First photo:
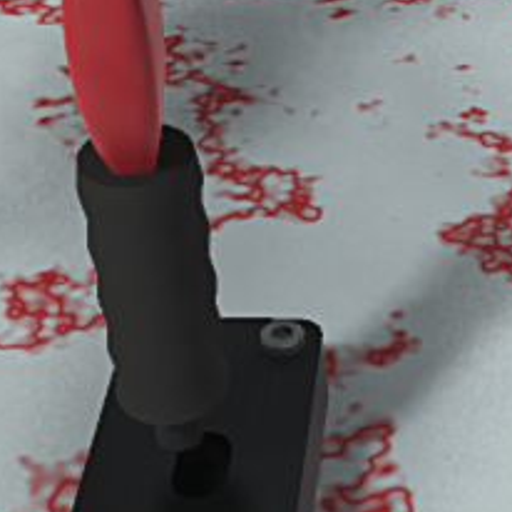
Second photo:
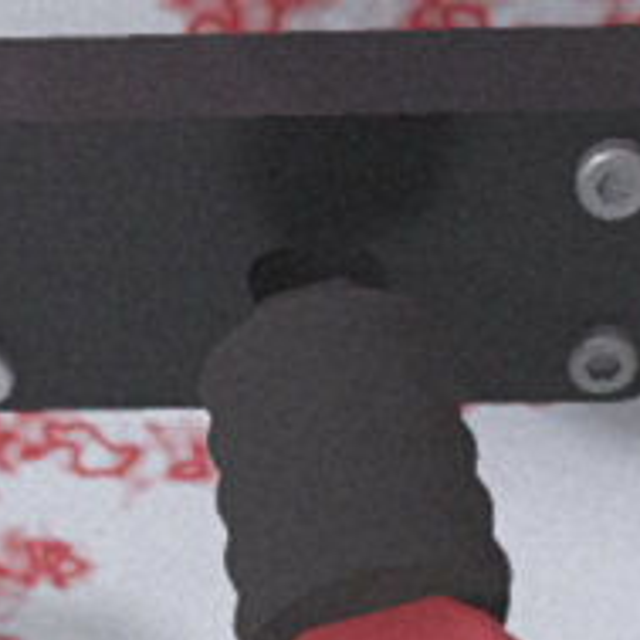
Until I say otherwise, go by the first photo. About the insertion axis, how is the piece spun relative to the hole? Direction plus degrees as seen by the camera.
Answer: CCW 9°
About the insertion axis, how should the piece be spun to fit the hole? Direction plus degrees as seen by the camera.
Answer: CW 9°
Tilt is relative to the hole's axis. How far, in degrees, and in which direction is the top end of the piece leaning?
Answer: 2° to the right
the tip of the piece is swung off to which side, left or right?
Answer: left
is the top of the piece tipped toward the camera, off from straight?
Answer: no
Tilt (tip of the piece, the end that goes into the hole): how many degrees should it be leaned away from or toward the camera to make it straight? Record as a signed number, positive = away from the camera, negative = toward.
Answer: 10°
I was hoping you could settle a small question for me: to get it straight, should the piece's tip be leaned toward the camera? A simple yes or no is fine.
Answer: No
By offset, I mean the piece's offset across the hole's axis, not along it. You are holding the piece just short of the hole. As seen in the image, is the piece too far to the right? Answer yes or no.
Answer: No
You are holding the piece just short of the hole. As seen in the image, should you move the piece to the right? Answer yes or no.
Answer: Yes
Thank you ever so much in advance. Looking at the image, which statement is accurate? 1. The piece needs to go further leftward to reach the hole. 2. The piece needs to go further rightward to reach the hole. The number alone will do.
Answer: 2
